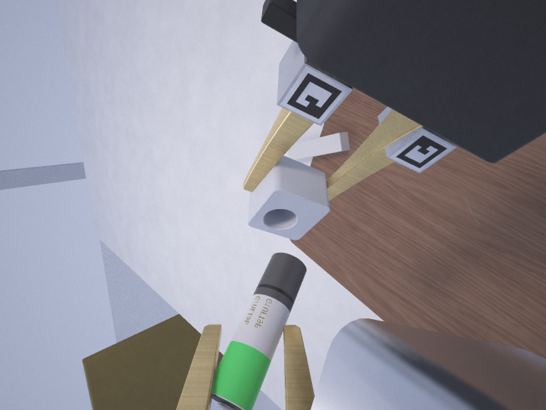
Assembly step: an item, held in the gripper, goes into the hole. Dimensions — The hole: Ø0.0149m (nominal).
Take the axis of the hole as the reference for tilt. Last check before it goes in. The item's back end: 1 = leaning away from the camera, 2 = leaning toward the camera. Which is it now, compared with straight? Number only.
2
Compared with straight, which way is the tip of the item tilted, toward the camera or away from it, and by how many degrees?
Away from the camera, 2°
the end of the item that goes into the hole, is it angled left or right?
right
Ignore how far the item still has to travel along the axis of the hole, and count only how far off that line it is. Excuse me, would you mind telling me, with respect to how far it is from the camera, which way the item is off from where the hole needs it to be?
Too near the camera
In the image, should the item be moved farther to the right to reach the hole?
No
